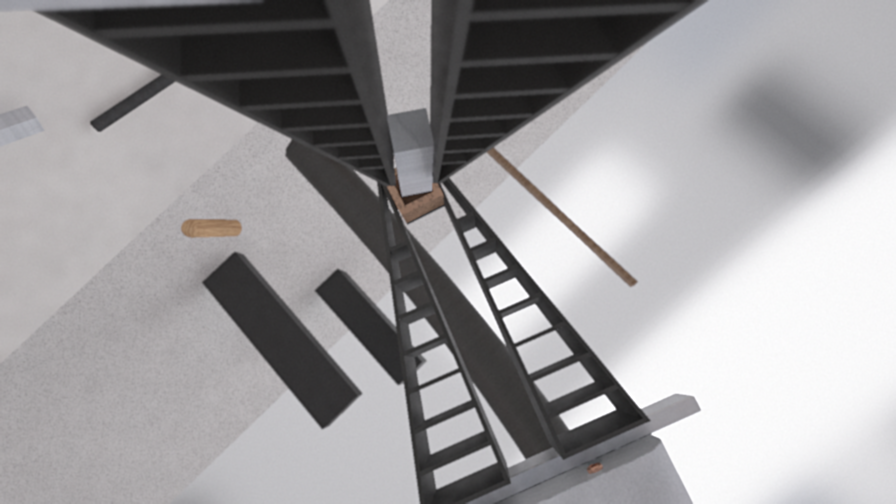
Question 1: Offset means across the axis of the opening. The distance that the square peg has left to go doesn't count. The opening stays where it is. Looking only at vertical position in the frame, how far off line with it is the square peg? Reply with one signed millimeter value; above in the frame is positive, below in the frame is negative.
+1 mm
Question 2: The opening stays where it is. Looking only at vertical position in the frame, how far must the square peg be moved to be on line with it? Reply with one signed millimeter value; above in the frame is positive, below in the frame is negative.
-1 mm
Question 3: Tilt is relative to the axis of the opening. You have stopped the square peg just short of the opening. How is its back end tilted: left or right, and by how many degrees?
Right, 3.3°
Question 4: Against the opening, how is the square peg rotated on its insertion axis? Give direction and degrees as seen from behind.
Clockwise 15.1°
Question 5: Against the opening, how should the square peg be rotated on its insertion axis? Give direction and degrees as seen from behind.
Anticlockwise 15.1°
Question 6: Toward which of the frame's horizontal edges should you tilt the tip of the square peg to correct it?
Toward the top edge
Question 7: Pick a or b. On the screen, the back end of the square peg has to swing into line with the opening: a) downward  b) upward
a
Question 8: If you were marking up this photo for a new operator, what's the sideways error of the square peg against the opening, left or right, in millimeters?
Right, 1 mm
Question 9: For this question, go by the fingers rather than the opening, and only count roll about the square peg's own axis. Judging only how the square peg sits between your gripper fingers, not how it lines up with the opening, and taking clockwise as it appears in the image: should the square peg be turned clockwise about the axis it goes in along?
Yes
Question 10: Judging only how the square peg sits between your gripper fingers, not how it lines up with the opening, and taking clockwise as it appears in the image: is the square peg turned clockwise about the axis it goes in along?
No
